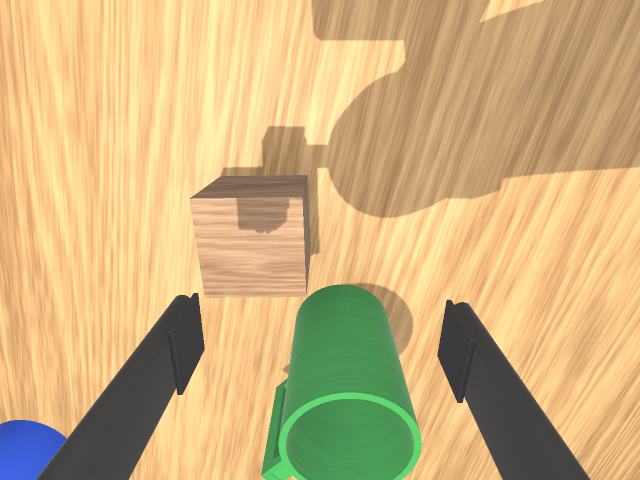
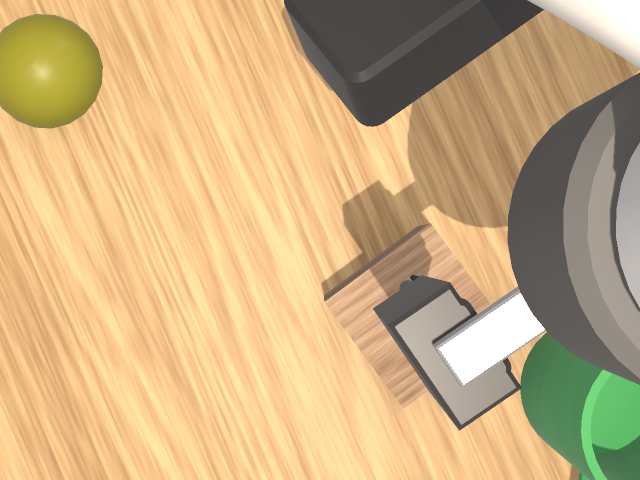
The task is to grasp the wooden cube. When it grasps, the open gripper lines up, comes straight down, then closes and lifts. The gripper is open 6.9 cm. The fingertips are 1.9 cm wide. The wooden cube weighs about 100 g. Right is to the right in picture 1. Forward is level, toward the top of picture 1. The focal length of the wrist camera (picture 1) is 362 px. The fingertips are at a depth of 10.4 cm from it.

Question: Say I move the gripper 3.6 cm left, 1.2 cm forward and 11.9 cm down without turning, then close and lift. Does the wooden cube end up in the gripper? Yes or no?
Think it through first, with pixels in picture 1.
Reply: Open fingertips: (203, 186) and (321, 189)
Their height above the table: 1.8 cm
Way in: clear.
The fingers overlap it by 3.7 cm from their tips.
Width at the pads: 5.5 cm
Once gripped, the pads press on it head-on.
Weight: about 100 g
Center of mass: (260, 231), 2.5 cm horizontally from the middle of where it's gripped
The pads can hold that.
Answer: Yes

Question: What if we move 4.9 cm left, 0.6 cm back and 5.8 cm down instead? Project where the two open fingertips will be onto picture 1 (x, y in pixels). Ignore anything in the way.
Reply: (136, 257) and (290, 261)

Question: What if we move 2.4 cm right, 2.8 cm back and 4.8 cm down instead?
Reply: (299, 313) and (456, 317)
